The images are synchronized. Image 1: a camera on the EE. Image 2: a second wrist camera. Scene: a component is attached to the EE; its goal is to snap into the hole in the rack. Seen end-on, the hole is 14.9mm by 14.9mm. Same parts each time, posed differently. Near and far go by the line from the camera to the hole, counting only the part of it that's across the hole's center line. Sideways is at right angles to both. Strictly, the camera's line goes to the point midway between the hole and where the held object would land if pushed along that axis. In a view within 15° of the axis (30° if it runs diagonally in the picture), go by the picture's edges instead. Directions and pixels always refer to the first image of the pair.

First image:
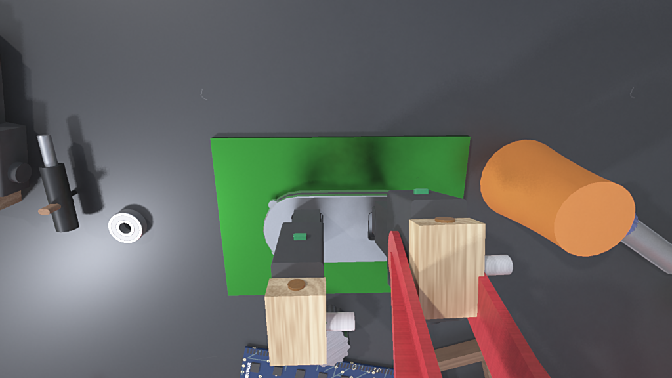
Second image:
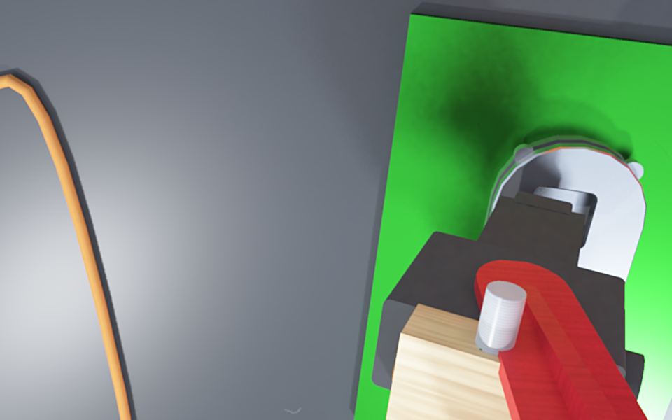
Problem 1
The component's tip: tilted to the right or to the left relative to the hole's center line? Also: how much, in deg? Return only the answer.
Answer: 8 degrees left

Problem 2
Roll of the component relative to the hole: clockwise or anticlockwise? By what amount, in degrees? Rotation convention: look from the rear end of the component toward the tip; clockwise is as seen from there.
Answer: 0 degrees

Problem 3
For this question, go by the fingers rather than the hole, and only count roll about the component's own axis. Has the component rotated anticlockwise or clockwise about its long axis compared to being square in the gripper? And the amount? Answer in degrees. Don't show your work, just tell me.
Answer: 1 degree anticlockwise
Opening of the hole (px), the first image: (383, 226)

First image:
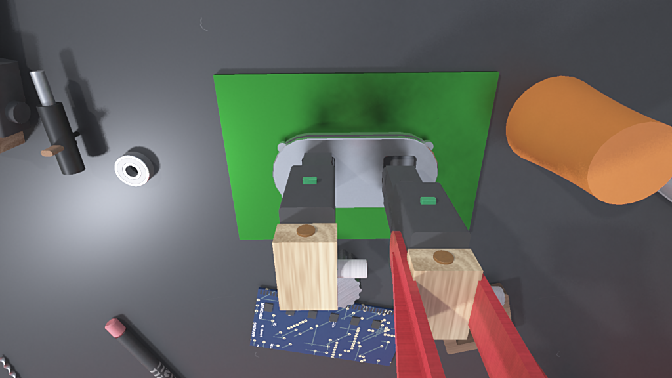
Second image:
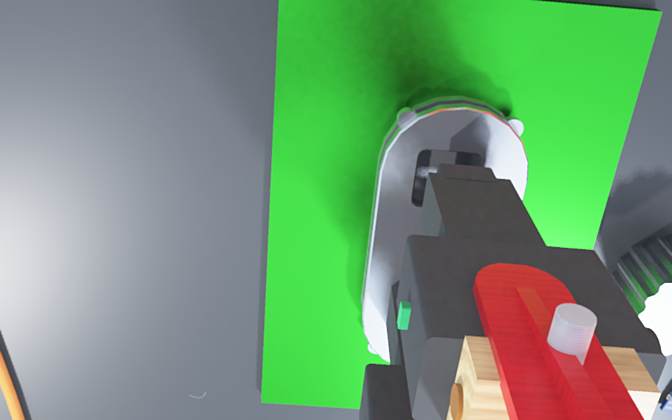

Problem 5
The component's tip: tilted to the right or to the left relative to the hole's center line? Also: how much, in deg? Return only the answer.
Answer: 0 degrees

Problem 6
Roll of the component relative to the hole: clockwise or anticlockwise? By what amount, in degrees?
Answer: 1 degree clockwise

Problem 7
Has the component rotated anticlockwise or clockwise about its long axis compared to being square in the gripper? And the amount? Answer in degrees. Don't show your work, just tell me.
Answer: 0 degrees
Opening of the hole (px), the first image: (399, 171)

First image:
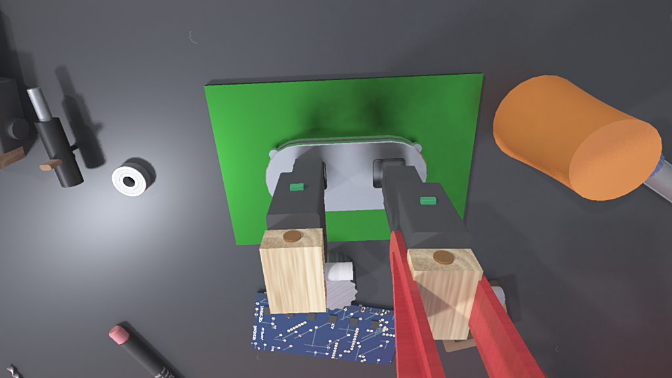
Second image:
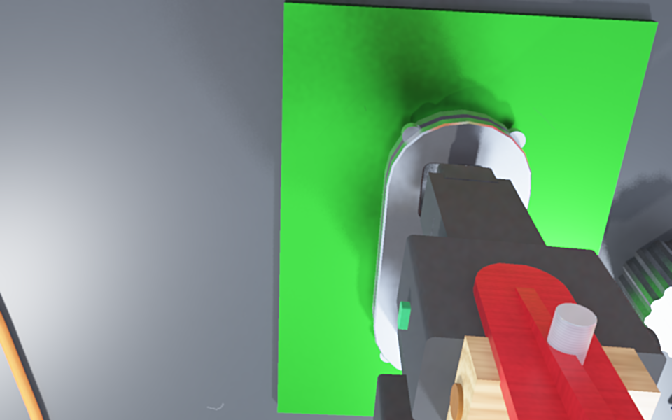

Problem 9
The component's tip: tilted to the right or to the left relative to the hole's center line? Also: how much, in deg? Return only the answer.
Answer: 0 degrees

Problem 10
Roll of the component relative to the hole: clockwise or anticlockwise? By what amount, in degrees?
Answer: 2 degrees clockwise

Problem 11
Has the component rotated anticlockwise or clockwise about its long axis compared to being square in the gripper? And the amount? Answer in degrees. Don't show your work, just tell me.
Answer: 0 degrees
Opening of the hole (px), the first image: (388, 173)

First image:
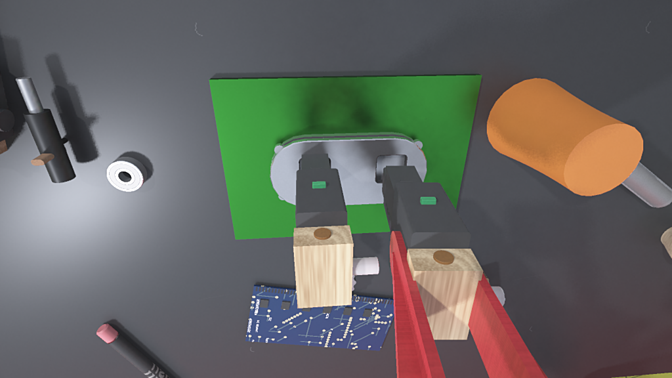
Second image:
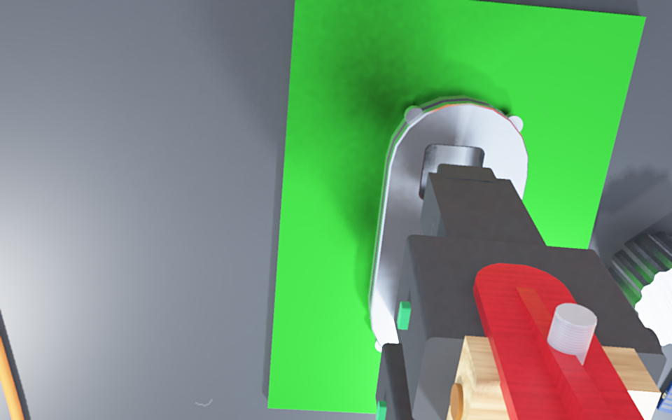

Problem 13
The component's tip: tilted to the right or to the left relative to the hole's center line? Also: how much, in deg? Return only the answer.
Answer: 4 degrees right

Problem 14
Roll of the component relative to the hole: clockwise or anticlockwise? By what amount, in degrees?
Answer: 0 degrees

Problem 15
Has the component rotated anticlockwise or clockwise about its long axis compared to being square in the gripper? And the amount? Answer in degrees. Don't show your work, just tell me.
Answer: 0 degrees
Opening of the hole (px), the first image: (391, 169)

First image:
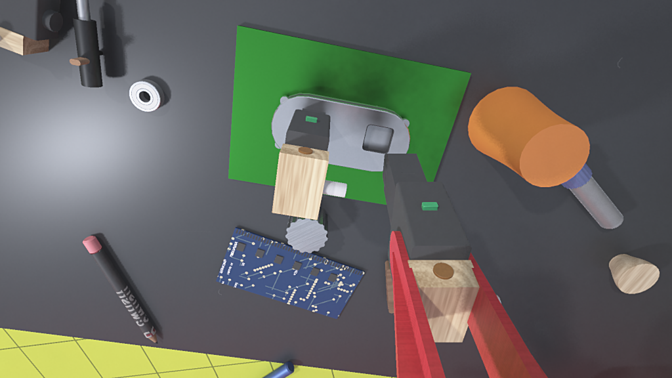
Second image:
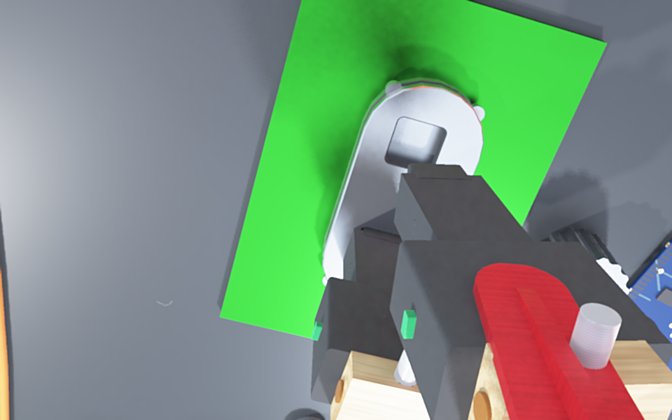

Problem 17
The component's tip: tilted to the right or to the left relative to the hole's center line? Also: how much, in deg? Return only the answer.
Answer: 3 degrees right

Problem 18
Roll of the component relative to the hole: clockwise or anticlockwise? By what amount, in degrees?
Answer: 11 degrees anticlockwise

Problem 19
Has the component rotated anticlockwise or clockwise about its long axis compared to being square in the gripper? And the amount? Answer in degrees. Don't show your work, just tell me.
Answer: 0 degrees
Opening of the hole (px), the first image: (377, 139)
